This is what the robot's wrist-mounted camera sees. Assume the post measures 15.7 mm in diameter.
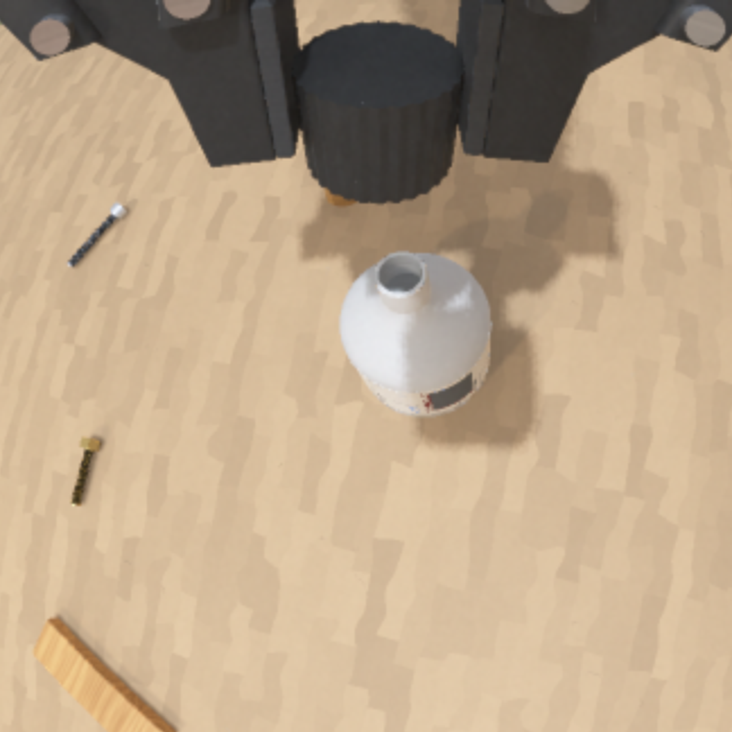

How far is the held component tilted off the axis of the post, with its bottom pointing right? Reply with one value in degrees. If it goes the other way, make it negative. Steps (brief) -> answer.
Bottom at (379, 153)
10 mm back along its center line: (378, 102)
If it were straight, that would be at (365, 107)
The difference has a component of 14.0 px right
At about 7.7 px/mm, that's 14.0 / 7.7 = 1.8 mm
Its top leans asin(1.8 / 10) = 10° that way, so its bottom points left
Answer: -10
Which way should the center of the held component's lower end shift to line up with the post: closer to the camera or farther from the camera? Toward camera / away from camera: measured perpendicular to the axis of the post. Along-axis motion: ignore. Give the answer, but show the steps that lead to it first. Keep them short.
Bottom at (379, 153), post at (400, 273)
Gap along the axis ≈ 80.3 mm
Pushed straight on, it lands at (432, 347)
Its miss has a component of 79.2 px closer to the camera
Scale that way ≈ 3.14 px/mm
Offset = 79.2 / 3.14 = 25.2 mm
Answer: Farther
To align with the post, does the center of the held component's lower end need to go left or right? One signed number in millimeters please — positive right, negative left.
-3.0
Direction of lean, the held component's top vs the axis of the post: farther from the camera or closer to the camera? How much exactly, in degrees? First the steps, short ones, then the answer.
Bottom at (379, 153)
10 mm back along its center line: (378, 102)
If it were straight, that would be at (365, 107)
The difference has a component of 2.2 px farther from the camera
At about 4.79 px/mm, that's 2.2 / 4.79 = 0.5 mm
Its top leans asin(0.5 / 10) = 3° that way, so its bottom points closer to the camera
Answer: Farther, 3 deg
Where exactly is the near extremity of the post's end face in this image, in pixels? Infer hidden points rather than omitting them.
(406, 296)
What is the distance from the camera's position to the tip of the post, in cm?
16.7 cm
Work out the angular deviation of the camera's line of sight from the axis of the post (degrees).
30 deg
